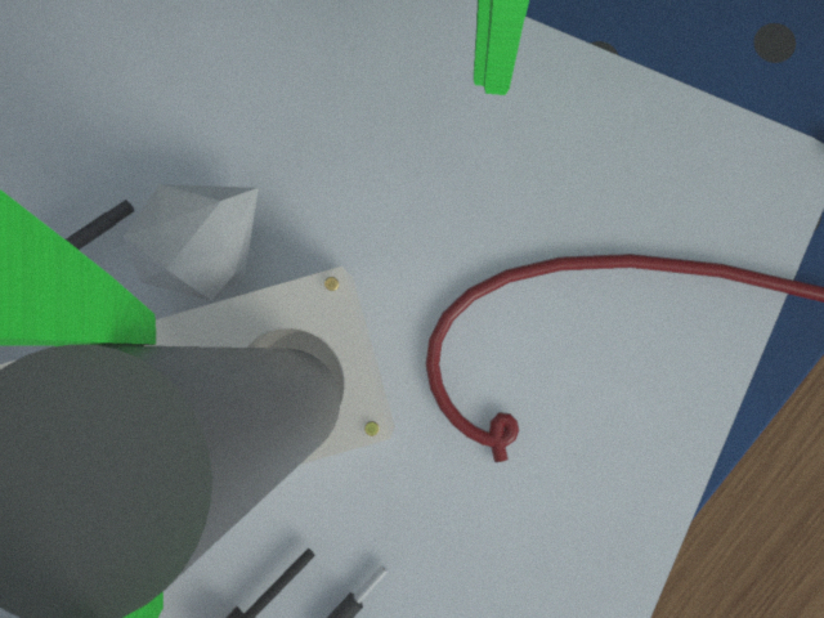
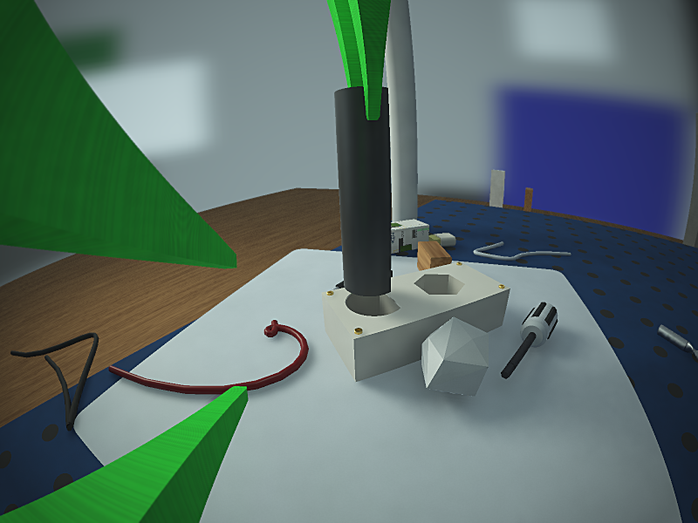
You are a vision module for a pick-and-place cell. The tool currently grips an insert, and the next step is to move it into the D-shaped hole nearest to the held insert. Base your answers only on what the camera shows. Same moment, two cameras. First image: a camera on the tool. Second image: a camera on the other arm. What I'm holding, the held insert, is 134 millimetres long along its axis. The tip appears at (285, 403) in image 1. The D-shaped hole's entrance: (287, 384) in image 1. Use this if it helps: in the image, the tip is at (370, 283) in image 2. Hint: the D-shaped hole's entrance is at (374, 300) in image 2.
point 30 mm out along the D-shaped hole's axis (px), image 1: (266, 389)
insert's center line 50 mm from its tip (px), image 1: (245, 418)
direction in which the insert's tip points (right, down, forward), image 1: [0.03, 0.07, 1.00]
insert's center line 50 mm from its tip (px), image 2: (368, 217)
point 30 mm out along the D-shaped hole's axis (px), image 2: (374, 262)
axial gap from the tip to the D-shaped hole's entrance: 11.0 mm
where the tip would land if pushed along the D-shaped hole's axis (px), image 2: (370, 297)
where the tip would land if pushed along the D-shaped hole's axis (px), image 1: (292, 400)

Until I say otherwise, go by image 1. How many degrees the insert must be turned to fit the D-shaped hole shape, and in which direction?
13° counterclockwise

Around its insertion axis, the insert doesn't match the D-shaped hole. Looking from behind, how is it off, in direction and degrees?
Clockwise by 13°

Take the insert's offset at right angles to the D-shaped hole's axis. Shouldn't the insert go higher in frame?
Yes

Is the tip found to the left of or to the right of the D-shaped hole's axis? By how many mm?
right, 2.0 mm

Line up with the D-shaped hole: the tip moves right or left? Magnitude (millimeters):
left, 2.0 mm

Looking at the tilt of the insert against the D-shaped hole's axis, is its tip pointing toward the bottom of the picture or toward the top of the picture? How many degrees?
0°
